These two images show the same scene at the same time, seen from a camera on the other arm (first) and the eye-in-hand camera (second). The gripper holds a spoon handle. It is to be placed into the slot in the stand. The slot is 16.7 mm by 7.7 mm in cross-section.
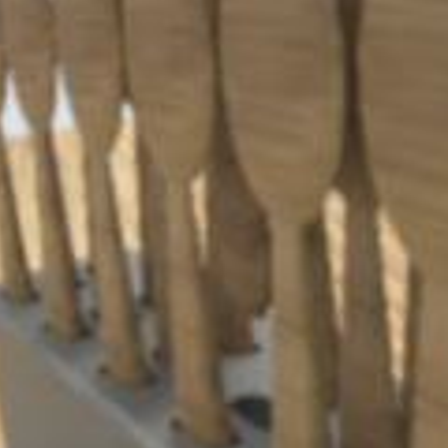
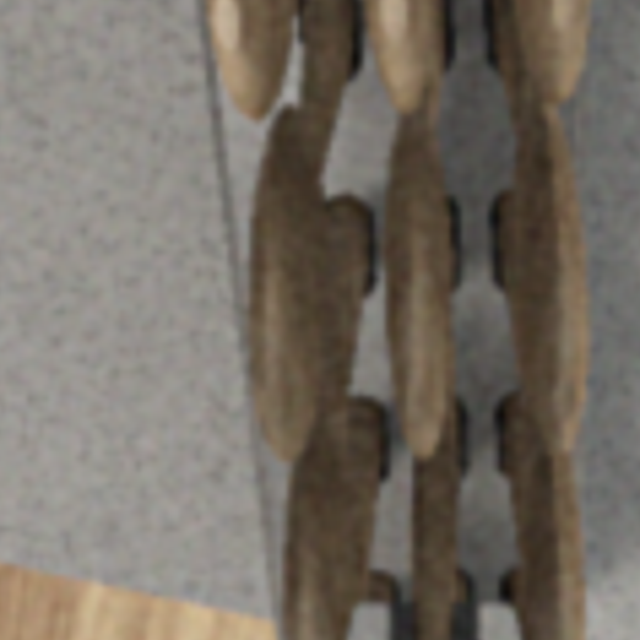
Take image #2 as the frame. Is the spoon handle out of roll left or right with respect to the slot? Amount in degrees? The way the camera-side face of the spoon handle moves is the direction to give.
right, 4°
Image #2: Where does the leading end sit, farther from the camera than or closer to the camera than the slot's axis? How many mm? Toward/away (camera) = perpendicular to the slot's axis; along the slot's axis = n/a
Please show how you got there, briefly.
Image #2: leading end at (433, 324), slot at (433, 246)
Image #1: leading end at (251, 311), slot at (263, 412)
Let g be the gap along the axis, d the offset away from image #2's camera, and s the offset to the right in image #2
s ≈ 0.0 mm
In image #2 it looks 9.6 mm out along the axis: 0.48 g + 0.88 d = 9.6
In image #1 it looks 16.6 mm out along the axis: 0.9 g + 0.39 d - 0.19 s = 16.6
Solving: g = 18.0 mm, d = 1.1 mm
Final answer: farther, 1.1 mm
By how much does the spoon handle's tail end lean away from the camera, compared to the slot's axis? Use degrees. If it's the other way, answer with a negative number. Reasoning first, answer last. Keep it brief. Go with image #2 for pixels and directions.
If it were straight, the spoon handle would be seen about 31° from end-on
It's seen about 31° from end-on
Its tail end leans 31 - 31 = 0°
Final answer: 0
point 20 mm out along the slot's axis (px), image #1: (254, 301)
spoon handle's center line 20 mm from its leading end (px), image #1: (242, 194)
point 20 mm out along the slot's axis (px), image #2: (433, 324)
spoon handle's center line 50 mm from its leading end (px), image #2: (433, 593)
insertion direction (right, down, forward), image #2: [0.05, -0.52, 0.85]
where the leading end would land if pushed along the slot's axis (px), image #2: (432, 254)
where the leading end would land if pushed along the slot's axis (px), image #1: (259, 409)
